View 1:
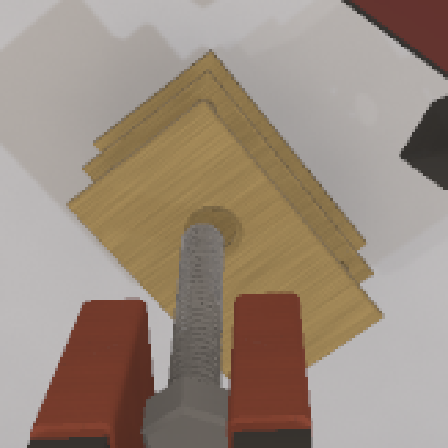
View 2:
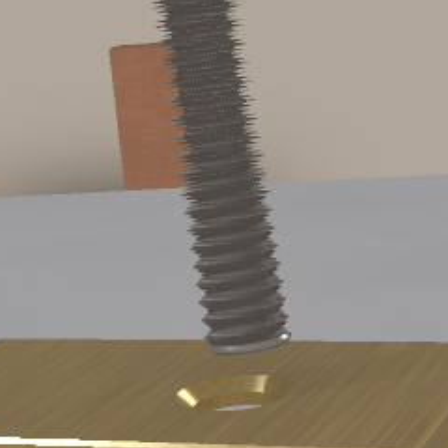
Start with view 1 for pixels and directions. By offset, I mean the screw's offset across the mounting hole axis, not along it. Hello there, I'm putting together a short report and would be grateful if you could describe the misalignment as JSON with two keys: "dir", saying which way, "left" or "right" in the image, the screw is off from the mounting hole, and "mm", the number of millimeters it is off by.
{"dir": "left", "mm": 2}
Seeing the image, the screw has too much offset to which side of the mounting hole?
The left
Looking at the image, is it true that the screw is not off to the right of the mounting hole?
Yes
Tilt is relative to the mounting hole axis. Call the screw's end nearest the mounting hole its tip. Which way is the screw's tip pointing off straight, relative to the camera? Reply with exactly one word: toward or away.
toward
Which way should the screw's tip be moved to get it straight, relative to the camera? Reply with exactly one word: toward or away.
away
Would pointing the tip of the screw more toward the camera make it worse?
Yes
